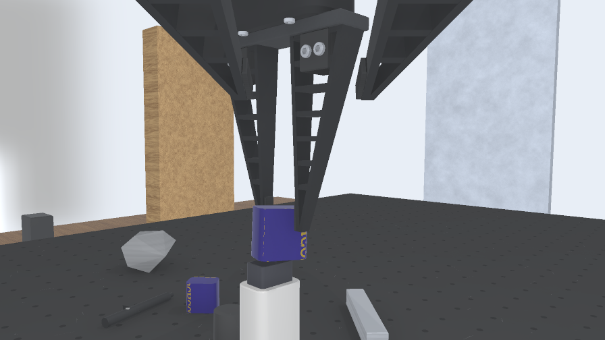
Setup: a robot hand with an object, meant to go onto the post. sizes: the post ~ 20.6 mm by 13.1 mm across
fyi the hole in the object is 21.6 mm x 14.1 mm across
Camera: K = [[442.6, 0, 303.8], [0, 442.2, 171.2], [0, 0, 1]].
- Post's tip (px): (270, 261)
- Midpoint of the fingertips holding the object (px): (283, 226)
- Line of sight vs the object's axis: 78.4 degrees
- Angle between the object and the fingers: 4.0 degrees
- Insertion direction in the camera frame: [-0.01, 1.00, 0.07]
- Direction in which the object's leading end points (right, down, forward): [-0.04, 1.00, 0.01]
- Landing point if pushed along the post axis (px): (278, 259)
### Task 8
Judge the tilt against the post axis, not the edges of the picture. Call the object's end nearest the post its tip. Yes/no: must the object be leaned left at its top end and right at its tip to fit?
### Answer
yes
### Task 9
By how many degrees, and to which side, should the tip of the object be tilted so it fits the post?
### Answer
1.9° to the right
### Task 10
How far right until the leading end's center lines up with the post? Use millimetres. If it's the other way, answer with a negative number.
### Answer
-4.3
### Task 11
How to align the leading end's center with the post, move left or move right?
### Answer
Left
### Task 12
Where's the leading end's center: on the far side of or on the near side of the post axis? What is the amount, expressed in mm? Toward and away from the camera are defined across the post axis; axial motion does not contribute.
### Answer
Far side, 2.3 mm
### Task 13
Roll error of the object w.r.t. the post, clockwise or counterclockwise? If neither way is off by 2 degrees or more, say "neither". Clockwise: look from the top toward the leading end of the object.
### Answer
Clockwise
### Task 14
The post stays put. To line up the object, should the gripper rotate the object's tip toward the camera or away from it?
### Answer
Rotate the tip 3.5° away from the camera.
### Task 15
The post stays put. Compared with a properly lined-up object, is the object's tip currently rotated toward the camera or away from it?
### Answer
The tip is rotated 3.5° toward the camera.
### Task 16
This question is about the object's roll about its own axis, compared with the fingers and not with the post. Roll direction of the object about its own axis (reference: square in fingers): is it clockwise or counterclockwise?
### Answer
Clockwise
